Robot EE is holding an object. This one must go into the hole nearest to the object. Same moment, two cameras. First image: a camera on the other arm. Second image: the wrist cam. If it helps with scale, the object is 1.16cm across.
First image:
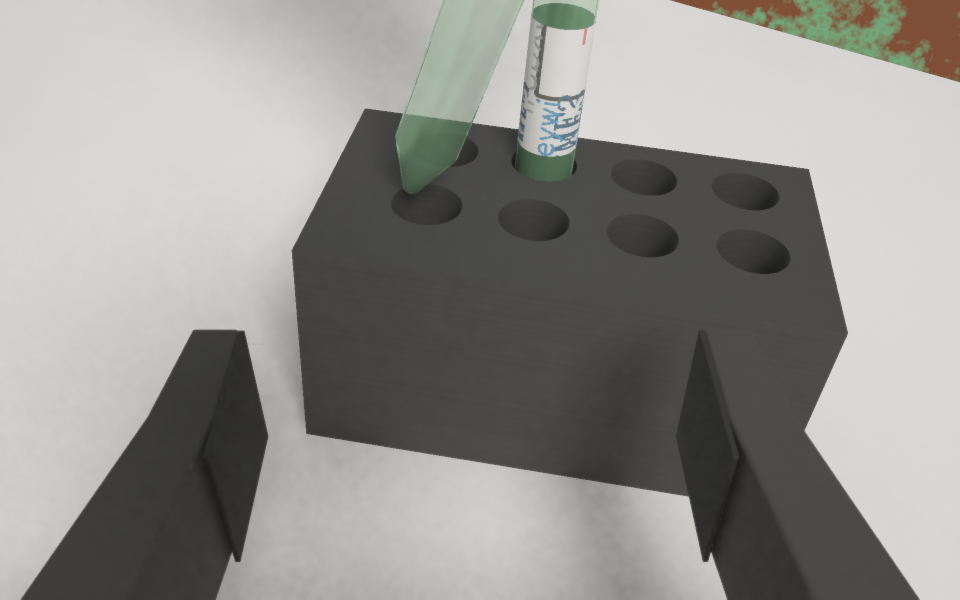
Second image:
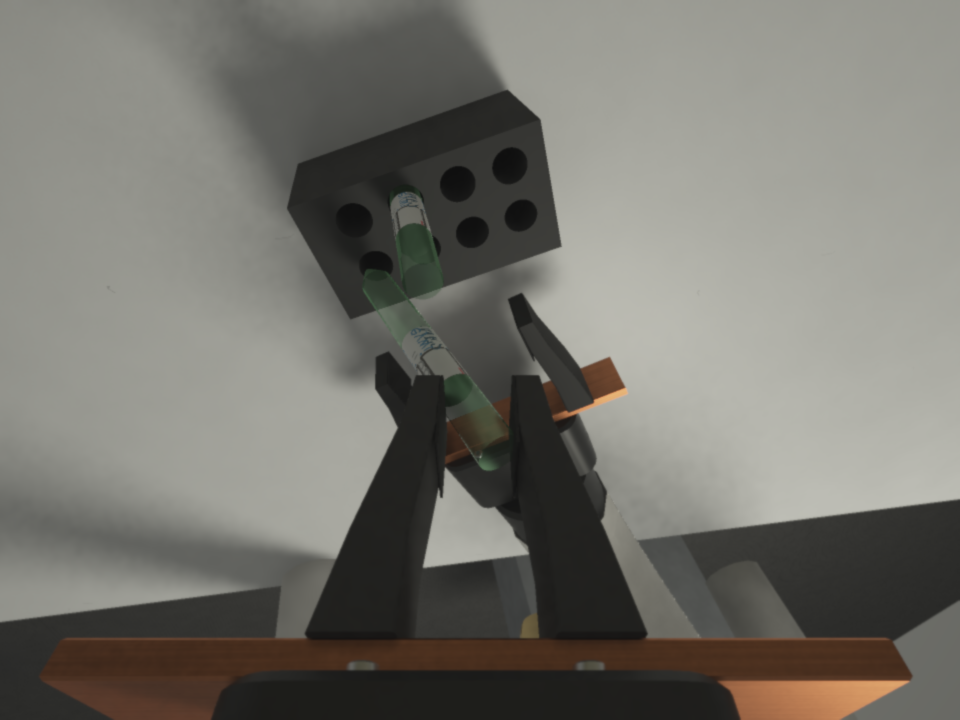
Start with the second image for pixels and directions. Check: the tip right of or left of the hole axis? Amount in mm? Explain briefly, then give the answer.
Tip at (368, 272), hole at (376, 266)
Gap along the axis ≈ 2.9 mm
Pushed straight in, it lands at (368, 268)
Its miss has a component of 7.8 px left
Scale that way ≈ 2.59 px/mm
Offset = 7.8 / 2.59 = 3.0 mm
=> 3.0 mm left

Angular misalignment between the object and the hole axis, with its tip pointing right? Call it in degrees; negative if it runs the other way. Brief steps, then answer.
Tip at (368, 272)
50 mm back along its center line: (418, 340)
If it were straight, that would be at (373, 352)
The difference has a component of 45.7 px right
At about 3.21 px/mm, that's 45.7 / 3.21 = 14.2 mm
Its back end leans asin(14.2 / 50) = 16° that way, so its tip points left
=> -16

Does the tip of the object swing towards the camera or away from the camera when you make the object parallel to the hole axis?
towards

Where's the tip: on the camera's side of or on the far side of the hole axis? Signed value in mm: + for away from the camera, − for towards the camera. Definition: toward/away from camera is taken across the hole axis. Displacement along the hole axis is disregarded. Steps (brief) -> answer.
The second image: tip at (368, 272), hole at (376, 266)
The first image: tip at (410, 188), hole at (426, 204)
Let g be the gap along the axis, d the offset away from the second image's camera, and s the offset to the right in the second image
s ≈ -3.0 mm
In the second image it looks 2.3 mm out along the axis: 0.48 g + 0.88 d + 0.01 s = 2.3
In the first image it looks 2.7 mm out along the axis: 0.82 g - 0.49 d - 0.28 s = 2.7
Solving: g = 2.9 mm, d = 1.1 mm
=> 1.1
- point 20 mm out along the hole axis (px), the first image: (430, 107)
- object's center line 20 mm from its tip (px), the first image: (444, 101)
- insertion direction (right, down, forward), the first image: [-0.07, 0.76, 0.65]
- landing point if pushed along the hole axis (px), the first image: (410, 201)
